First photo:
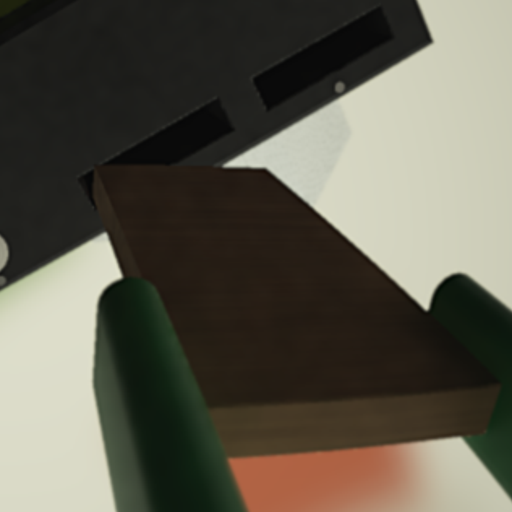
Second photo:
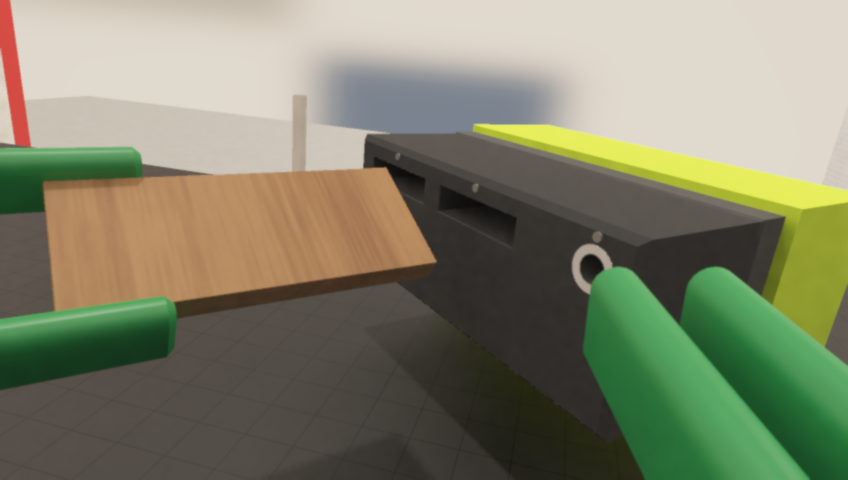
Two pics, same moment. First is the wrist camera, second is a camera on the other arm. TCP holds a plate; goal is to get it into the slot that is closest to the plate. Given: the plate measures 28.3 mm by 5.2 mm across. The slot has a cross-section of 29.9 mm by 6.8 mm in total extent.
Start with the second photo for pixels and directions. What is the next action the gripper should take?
Turn the plate 31° counterclockwise, as seen from its tail end. Then push it straight in.
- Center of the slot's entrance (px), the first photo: (156, 153)
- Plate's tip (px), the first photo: (181, 181)
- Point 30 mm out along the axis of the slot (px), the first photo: (195, 205)
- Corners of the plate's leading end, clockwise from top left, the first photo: (94, 164), (265, 167), (262, 197), (92, 196)
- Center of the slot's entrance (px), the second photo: (473, 214)
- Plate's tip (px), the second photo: (406, 219)
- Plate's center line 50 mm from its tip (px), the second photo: (165, 243)
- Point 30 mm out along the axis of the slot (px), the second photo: (361, 225)
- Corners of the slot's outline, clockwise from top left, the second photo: (440, 185), (515, 218), (511, 247), (437, 210)
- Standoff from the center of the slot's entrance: 18.4 mm
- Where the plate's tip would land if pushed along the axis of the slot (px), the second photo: (471, 213)
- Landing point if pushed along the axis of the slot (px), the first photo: (158, 152)
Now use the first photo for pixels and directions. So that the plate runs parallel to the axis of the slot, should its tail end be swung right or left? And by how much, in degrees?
0°
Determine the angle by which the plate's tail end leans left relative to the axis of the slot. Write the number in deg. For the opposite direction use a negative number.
0
